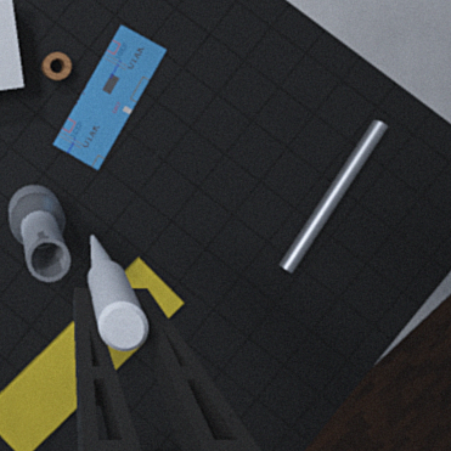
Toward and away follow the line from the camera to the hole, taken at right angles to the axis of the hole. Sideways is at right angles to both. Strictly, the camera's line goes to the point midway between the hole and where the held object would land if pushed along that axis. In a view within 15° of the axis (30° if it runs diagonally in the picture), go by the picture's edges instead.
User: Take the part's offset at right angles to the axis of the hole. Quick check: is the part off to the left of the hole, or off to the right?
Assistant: It's off to the right.
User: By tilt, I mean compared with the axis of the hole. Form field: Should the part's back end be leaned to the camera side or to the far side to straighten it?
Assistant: The back end should be leaned 4° to the far side.
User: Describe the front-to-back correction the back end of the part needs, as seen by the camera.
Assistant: Leaning away from the camera
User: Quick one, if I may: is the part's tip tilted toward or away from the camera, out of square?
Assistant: Away
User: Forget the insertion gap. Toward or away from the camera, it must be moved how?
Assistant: Away from the camera
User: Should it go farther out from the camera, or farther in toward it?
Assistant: Farther out from the camera, 11 mm.
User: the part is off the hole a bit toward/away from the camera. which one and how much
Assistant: toward, 11 mm
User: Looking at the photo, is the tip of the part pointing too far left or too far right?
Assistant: It's pointing too far right.
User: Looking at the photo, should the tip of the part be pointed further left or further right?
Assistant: It should be pointed further left.
